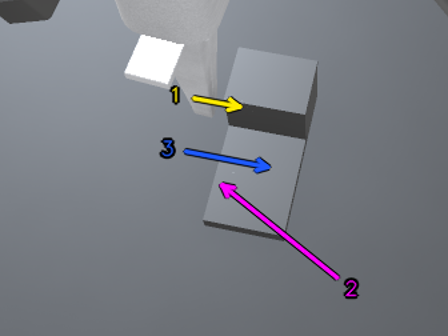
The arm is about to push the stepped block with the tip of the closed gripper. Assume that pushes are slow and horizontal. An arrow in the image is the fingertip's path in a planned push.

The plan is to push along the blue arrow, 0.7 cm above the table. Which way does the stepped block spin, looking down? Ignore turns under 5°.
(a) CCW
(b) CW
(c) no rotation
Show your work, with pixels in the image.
The push goes from (186, 151) to (267, 167).
In the image, it goes mostly right.
The center of mass is at (268, 120). Projected to the push's height, it's at (269, 128).
The push's line passes below the center of mass.
Pushing right, below the center of mass, turns it counterclockwise.
Answer: a
